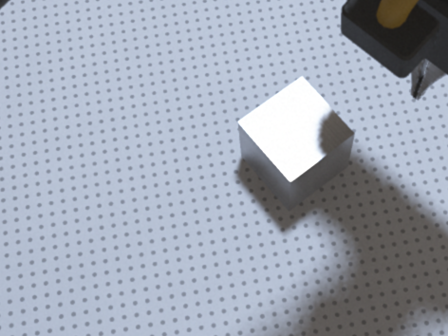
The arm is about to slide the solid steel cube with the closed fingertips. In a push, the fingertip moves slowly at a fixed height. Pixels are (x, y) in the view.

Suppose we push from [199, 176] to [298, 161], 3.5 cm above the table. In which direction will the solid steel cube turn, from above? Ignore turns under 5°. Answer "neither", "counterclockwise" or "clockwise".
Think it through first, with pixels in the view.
In the view, it goes mostly right.
The center of mass is at [295, 145].
The push's line passes below the center of mass.
Pushing right, below the center of mass, turns it counterclockwise.
Answer: counterclockwise
